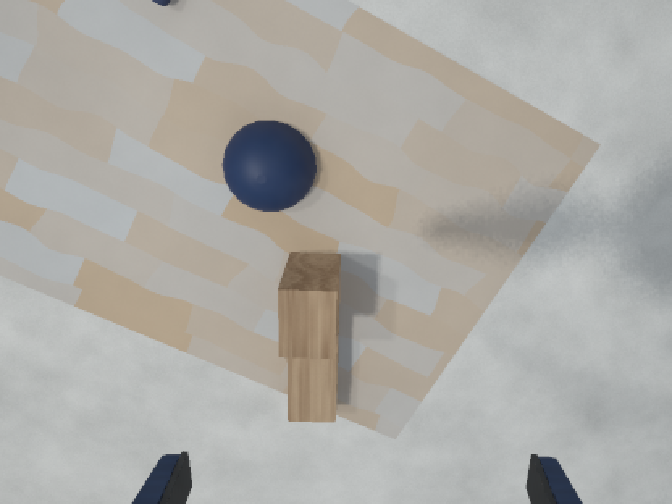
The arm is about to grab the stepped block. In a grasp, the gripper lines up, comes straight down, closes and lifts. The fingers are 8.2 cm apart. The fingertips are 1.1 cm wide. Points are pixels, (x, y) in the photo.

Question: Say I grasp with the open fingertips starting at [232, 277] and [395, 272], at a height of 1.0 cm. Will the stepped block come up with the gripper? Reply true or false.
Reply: true
